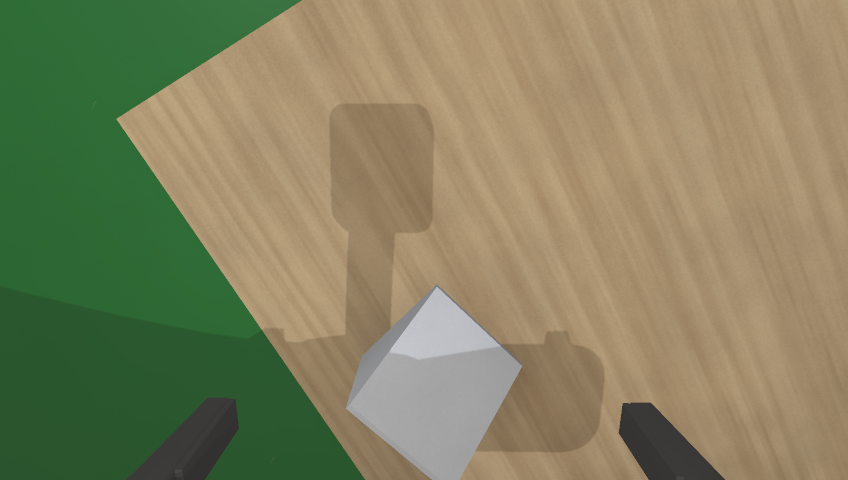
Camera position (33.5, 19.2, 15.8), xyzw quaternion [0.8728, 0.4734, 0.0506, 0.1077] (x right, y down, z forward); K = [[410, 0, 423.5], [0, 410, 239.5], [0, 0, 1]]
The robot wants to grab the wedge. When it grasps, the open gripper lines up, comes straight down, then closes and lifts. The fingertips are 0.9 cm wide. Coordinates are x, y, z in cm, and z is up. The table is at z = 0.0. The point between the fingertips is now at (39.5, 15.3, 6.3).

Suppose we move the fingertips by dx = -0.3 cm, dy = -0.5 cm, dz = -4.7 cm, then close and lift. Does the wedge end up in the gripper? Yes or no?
No

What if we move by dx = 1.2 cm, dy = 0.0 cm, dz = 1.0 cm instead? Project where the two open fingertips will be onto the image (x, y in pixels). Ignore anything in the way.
(249, 473) and (660, 479)

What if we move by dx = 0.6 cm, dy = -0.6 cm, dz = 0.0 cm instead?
(234, 439) and (609, 444)

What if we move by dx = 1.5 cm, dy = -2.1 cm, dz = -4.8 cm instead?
(276, 386) and (534, 389)

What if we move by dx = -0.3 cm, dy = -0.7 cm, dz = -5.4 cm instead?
(281, 329) and (539, 331)

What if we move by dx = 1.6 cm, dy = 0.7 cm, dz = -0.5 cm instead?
(300, 432) and (662, 436)

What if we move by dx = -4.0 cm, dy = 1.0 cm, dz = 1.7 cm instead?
(116, 298) and (613, 302)

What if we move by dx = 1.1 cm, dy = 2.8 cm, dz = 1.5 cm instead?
(334, 434) and (787, 439)

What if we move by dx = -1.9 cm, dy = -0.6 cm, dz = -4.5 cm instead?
(248, 302) and (525, 304)
